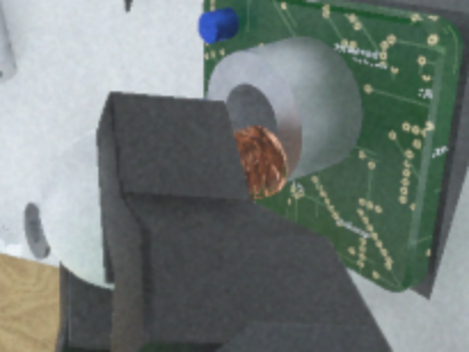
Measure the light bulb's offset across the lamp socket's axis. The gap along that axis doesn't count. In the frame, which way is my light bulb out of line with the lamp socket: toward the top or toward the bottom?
bottom

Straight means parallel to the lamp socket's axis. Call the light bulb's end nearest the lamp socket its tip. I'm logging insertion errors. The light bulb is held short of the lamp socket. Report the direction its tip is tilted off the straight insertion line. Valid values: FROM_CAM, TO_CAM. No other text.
TO_CAM

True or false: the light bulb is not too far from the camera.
True
